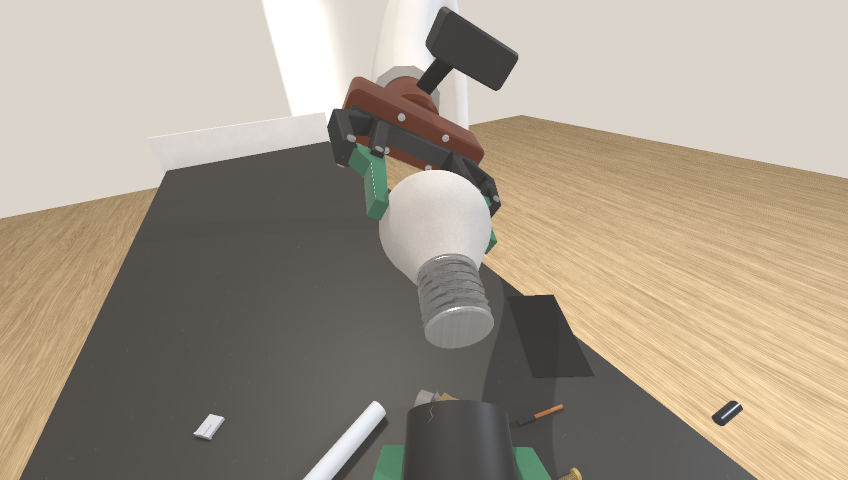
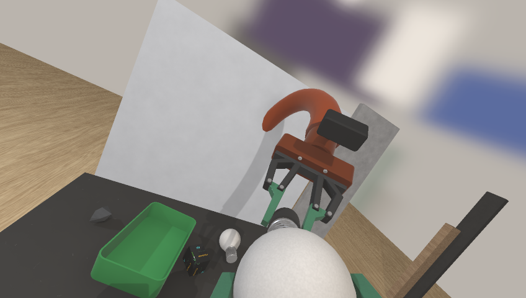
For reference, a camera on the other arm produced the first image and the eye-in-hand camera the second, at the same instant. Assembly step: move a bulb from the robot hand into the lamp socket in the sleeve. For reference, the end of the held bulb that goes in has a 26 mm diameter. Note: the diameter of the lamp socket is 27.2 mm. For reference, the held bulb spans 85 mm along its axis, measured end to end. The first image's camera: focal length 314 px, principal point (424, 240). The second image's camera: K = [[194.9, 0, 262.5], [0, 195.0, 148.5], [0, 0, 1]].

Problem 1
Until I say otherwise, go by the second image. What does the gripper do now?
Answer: Swing the bulb's tail end 7 degrees left and 6 degrees toward the camera, pivoting on its leading end. Shift the bulb 7 mm away from the camera. Then push it straight in.
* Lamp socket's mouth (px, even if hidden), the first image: (456, 417)
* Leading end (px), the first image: (460, 331)
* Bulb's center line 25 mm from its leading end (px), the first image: (447, 277)
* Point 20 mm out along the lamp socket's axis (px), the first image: (453, 354)
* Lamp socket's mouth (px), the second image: (283, 233)
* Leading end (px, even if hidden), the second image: (283, 234)
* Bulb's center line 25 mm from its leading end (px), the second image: (286, 252)
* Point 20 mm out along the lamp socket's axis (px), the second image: (282, 241)
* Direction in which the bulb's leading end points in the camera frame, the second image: [0.04, 0.00, 1.00]
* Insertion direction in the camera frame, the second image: [0.14, 0.11, 0.98]
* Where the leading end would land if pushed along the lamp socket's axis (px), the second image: (284, 225)
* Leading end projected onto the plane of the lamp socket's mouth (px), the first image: (465, 410)
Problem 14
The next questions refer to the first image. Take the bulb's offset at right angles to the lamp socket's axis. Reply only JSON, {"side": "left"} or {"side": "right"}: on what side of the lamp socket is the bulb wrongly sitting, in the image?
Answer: {"side": "right"}
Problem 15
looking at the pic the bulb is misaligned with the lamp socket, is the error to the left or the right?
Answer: to the right
